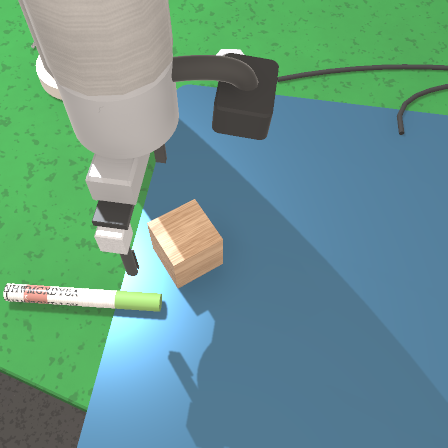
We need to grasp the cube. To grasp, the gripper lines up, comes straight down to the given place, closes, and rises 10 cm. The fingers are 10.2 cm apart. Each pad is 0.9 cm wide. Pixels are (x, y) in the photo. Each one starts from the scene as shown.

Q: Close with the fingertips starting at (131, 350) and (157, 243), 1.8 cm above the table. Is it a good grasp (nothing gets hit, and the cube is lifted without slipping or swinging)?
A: No

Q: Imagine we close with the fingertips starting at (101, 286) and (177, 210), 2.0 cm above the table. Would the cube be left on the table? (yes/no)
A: yes

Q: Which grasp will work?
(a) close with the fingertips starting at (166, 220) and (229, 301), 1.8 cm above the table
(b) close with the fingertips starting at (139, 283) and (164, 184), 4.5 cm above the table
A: (a)

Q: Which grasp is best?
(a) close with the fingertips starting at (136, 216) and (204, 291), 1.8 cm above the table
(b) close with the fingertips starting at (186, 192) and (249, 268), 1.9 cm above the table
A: (a)

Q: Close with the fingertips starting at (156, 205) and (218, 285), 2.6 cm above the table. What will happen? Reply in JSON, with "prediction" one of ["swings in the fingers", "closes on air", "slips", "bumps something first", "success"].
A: {"prediction": "success"}

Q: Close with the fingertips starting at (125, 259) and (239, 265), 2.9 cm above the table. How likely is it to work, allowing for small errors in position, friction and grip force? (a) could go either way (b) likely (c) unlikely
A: c

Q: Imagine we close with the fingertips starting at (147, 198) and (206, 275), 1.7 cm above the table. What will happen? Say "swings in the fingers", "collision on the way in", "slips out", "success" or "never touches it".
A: success

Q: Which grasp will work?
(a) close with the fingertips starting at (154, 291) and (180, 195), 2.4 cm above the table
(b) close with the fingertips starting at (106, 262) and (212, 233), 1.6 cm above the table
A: (b)

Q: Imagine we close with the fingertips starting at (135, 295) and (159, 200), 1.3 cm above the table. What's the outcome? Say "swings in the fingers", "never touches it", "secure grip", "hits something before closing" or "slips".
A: hits something before closing
